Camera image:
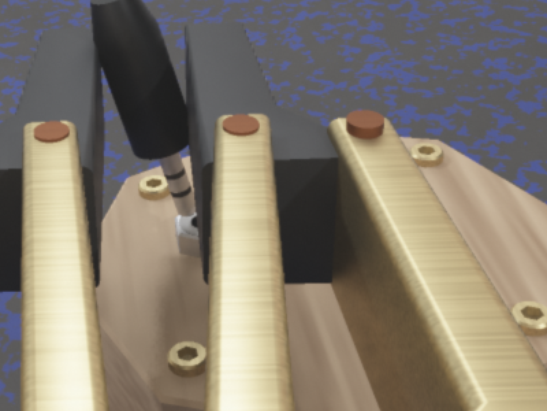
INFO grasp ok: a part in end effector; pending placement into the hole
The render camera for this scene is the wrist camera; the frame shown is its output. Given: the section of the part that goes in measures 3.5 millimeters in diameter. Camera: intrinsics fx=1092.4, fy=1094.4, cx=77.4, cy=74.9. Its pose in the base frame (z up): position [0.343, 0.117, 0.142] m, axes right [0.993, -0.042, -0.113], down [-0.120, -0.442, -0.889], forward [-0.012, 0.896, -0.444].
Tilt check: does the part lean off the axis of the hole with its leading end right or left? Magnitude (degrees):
13° right

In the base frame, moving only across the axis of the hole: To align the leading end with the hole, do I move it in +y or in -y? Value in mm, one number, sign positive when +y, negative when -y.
-0.2

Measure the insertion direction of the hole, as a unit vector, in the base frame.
[0.00, 0.00, -1.00]
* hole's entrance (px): (203, 221)
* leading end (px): (188, 212)
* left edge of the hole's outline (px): (190, 222)
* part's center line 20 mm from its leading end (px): (152, 109)
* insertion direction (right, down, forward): [0.11, 0.89, 0.44]
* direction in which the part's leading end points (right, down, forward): [0.33, 0.86, 0.40]
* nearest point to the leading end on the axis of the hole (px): (202, 211)
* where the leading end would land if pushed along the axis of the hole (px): (189, 222)
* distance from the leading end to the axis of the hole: 2.2 mm
